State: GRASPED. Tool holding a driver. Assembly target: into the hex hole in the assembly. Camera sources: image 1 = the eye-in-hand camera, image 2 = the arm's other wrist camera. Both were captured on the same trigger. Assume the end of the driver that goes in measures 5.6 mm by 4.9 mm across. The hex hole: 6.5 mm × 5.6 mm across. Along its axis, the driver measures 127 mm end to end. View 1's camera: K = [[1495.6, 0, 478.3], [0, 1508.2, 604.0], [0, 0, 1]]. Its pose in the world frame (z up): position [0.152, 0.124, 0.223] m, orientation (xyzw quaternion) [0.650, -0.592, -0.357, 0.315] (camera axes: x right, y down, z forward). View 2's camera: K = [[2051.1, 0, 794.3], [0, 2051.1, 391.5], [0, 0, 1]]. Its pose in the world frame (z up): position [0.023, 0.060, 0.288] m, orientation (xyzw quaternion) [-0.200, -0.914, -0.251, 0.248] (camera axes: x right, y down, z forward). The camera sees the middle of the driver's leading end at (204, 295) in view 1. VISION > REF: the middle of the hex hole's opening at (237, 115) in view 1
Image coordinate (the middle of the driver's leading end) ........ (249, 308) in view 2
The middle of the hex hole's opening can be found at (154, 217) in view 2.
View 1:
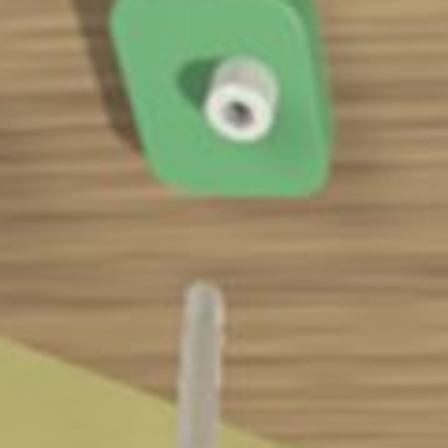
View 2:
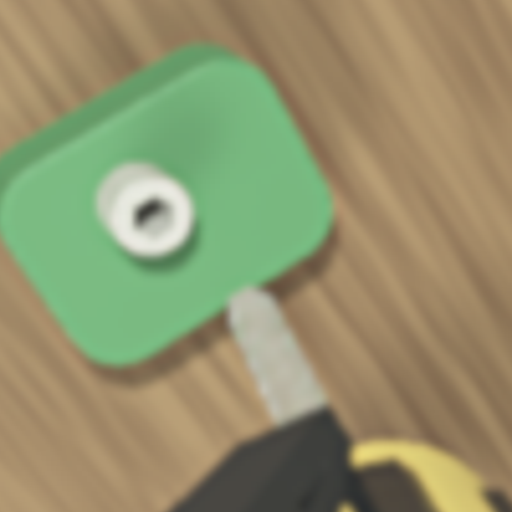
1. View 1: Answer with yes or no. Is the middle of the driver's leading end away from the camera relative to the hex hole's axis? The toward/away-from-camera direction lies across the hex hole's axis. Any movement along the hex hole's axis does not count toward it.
no

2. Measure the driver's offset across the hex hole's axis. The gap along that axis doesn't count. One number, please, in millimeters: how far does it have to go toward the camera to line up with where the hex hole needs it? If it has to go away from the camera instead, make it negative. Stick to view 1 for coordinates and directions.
-2.0 mm

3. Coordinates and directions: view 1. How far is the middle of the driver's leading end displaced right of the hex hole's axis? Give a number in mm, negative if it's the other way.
+2.3

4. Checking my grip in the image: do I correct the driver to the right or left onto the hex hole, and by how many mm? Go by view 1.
Left, 2.3 mm

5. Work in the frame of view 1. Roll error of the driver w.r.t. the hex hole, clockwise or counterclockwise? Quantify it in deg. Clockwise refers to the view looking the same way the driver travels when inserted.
Unclear from this view: somewhere between 16° clockwise and 13° counterclockwise. A closer look or another angle would help.

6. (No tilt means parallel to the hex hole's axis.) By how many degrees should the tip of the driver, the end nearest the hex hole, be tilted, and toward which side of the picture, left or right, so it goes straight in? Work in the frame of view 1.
7° to the right

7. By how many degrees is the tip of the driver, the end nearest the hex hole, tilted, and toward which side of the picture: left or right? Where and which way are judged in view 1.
7° to the left

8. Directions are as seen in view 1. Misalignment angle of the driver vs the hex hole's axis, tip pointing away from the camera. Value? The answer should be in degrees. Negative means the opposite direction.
+12

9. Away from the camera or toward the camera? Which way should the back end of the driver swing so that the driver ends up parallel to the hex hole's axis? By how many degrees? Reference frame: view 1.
away, 12°

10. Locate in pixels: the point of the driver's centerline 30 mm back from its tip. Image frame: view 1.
(197, 424)

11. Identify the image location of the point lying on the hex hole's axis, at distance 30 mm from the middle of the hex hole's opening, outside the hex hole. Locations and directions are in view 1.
(203, 239)

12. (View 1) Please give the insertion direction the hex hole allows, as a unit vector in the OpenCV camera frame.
[0.09, -0.83, 0.55]

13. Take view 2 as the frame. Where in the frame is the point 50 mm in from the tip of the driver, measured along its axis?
(315, 438)

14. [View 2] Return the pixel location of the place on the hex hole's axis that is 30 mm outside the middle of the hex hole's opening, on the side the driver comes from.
(230, 287)

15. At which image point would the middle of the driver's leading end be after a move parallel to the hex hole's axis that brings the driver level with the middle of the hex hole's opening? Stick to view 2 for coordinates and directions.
(137, 204)

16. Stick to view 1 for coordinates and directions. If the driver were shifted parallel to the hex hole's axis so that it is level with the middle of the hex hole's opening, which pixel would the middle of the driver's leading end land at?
(253, 110)

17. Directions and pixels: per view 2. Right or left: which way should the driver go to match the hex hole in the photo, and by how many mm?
Right, 2.0 mm

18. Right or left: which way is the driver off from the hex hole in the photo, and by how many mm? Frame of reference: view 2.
Left, 2.0 mm
